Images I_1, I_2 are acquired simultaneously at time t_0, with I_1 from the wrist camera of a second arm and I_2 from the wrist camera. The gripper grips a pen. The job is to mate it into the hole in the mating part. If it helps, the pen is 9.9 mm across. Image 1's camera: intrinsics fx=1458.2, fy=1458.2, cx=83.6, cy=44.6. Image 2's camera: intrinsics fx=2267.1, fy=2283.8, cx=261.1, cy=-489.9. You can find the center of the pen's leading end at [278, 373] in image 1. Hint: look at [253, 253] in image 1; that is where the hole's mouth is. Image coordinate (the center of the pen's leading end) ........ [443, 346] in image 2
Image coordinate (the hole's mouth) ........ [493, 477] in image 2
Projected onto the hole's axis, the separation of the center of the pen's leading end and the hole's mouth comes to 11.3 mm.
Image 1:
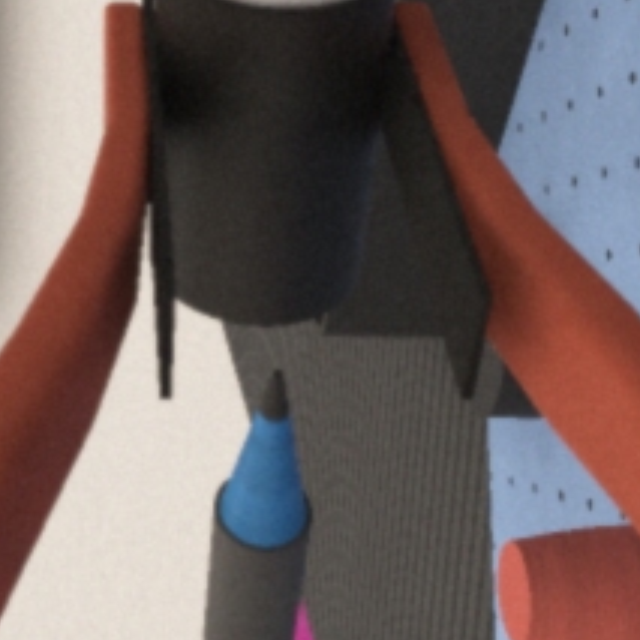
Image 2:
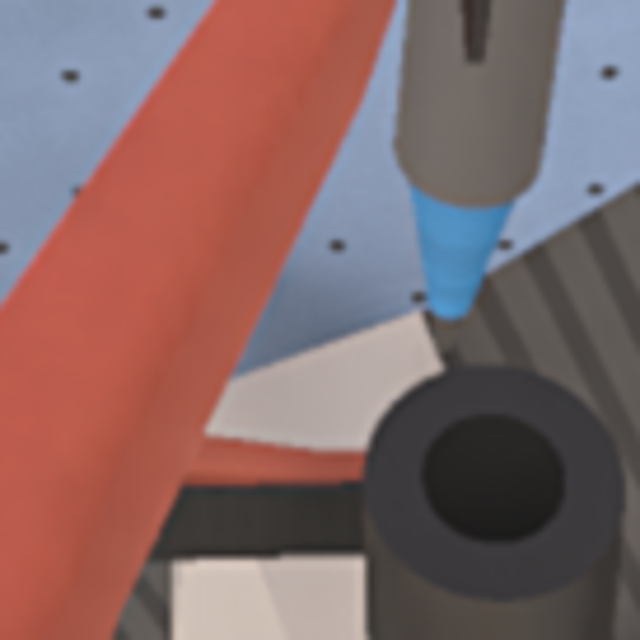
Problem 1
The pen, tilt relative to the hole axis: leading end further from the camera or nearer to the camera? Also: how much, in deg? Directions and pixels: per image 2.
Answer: Nearer, 1 degree

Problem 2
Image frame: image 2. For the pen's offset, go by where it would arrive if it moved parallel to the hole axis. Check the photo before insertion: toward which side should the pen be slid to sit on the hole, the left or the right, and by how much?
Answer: The right, 3.7 mm

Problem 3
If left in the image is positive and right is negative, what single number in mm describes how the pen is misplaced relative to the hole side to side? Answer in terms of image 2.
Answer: +3.7 mm

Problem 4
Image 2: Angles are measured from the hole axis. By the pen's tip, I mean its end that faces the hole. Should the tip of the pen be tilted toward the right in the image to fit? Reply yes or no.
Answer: yes

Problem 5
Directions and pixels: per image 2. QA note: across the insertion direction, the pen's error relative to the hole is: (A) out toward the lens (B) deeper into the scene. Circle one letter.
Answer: B

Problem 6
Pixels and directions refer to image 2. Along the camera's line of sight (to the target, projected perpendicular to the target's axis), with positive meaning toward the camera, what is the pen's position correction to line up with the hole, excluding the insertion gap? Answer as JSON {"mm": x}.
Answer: {"mm": 2.2}
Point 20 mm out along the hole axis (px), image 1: [241, 413]
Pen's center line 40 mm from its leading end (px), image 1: [249, 624]
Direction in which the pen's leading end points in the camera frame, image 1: [0.00, -0.81, -0.59]
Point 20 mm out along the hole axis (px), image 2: [499, 295]
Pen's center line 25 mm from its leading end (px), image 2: [474, 95]
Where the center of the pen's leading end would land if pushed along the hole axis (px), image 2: [442, 446]
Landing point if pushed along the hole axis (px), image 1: [287, 279]

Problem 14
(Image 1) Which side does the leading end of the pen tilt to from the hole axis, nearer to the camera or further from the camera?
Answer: Nearer

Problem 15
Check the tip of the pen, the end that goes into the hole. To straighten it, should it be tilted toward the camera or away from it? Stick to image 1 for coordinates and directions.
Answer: Away from it
